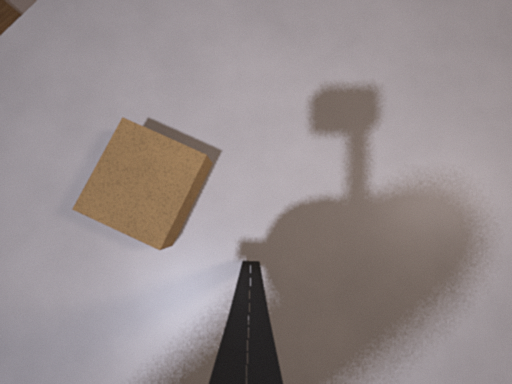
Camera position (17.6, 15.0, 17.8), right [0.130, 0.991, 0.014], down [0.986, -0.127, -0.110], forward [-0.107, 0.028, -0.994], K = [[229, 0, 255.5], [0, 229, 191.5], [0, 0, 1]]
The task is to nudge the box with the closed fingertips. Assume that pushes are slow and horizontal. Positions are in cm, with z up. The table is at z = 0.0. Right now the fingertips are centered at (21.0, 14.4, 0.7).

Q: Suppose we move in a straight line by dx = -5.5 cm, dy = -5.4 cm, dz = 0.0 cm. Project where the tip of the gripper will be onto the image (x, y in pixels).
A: (169, 198)

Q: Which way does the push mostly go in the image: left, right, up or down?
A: left

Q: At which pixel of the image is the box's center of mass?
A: (148, 184)

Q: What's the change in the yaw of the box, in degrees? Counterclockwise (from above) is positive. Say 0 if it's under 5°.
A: 0
